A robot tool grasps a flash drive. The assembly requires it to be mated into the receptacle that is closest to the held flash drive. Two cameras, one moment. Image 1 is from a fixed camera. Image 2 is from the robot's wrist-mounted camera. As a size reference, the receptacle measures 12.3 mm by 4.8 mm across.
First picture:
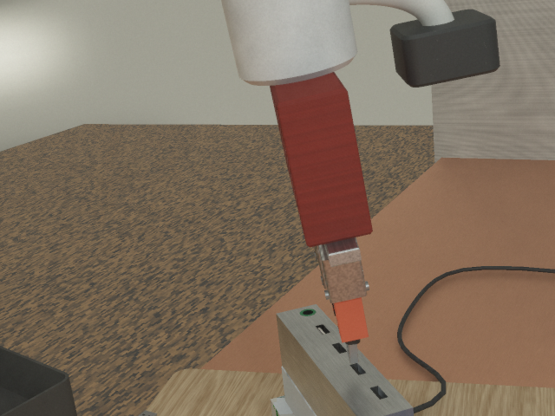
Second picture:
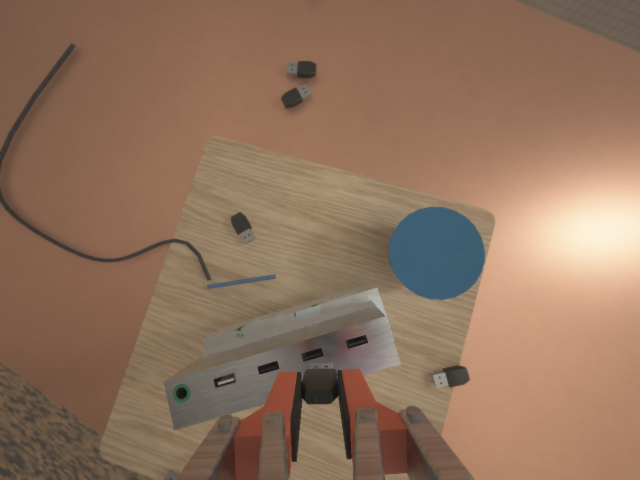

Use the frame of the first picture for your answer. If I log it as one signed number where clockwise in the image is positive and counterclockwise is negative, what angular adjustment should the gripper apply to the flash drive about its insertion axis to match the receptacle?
-15°
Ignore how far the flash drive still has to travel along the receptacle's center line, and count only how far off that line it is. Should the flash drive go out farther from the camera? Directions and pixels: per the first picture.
Yes
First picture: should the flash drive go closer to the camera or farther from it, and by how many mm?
farther from the camera, 6 mm
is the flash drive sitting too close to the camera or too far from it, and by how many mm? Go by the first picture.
too close to the camera, 6 mm
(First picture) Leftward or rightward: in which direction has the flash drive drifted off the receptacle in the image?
Leftward
